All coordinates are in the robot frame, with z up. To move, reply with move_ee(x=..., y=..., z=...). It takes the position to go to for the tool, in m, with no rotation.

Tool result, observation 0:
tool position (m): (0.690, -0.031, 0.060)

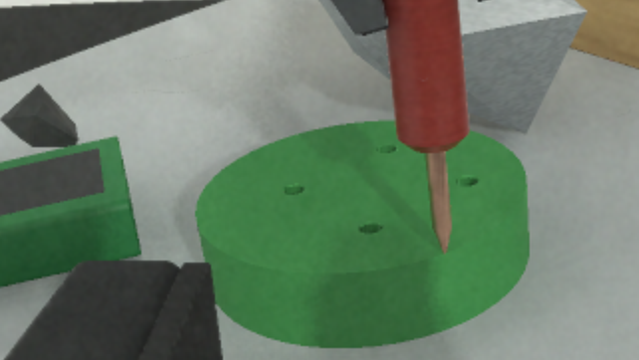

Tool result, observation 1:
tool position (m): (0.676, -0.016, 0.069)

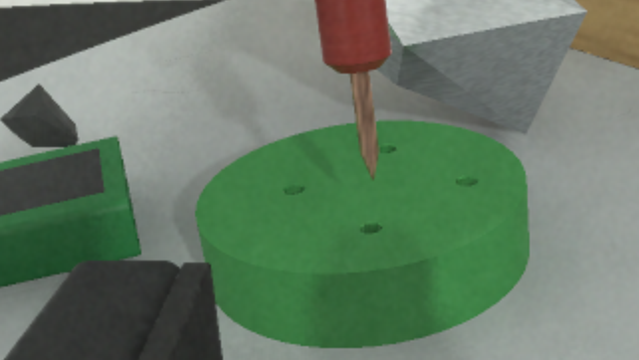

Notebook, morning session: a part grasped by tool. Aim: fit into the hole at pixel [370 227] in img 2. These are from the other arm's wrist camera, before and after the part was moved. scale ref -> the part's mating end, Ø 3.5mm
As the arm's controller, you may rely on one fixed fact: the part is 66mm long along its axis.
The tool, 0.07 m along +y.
move_ee(x=0.676, y=0.054, z=0.069)

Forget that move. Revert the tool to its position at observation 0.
move_ee(x=0.690, y=-0.031, z=0.060)

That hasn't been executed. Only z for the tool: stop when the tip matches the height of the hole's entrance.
move_ee(x=0.676, y=-0.016, z=0.059)
